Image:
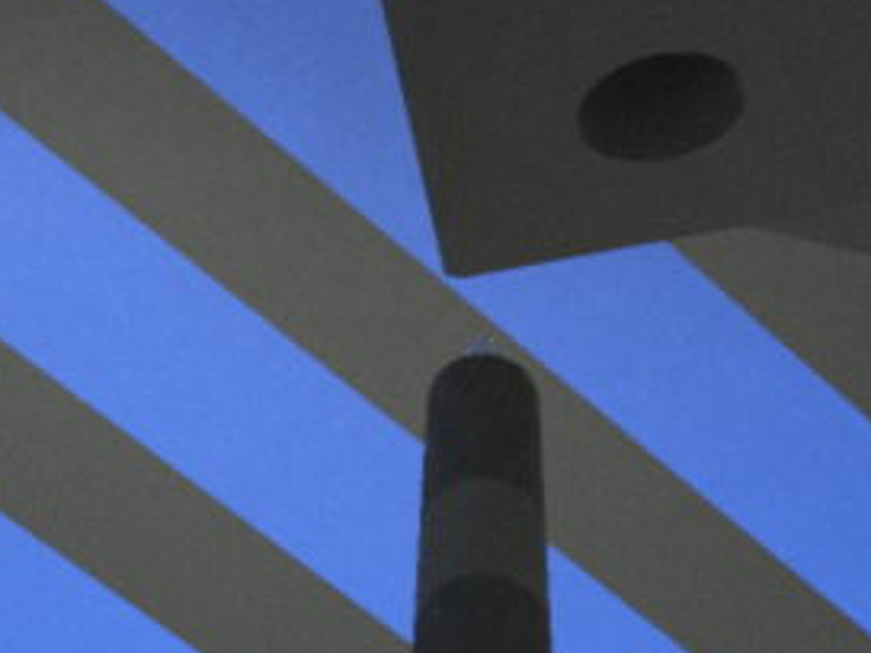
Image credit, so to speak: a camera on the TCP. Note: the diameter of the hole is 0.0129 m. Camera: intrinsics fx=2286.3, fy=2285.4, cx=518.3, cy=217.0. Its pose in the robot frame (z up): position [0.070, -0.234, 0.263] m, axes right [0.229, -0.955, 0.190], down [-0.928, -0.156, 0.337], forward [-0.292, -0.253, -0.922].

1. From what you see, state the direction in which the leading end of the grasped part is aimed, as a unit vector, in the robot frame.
[0.04, -0.17, -0.98]
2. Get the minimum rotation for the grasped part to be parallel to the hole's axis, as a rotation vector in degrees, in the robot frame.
[16, -30, 6]
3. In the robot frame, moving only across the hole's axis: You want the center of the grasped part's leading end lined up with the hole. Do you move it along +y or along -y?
-y
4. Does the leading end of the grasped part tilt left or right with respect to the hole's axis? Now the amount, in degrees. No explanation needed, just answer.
2° right
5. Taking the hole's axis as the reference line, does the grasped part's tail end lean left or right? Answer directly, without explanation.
left
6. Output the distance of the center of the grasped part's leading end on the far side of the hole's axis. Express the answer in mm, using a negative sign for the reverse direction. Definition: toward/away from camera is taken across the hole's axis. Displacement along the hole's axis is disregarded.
8.9
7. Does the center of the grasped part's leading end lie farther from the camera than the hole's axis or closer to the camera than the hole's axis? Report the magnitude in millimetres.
8.9 mm farther
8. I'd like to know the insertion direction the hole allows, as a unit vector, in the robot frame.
[0.54, 0.12, -0.84]
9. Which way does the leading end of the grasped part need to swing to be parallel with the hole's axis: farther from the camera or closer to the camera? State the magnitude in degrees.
34° closer
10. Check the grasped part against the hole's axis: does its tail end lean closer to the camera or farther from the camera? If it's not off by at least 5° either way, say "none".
closer
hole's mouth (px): (661, 108)
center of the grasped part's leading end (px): (483, 339)
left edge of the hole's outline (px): (577, 126)
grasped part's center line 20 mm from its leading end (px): (482, 456)
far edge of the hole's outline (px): (668, 159)
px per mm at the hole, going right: 13.4
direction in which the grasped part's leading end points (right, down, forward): [-0.01, -0.34, 0.94]
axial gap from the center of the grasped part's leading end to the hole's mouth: 11.2 mm
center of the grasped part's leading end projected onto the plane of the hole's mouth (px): (462, 220)
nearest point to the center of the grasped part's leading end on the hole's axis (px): (691, 228)
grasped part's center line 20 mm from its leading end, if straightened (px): (523, 575)
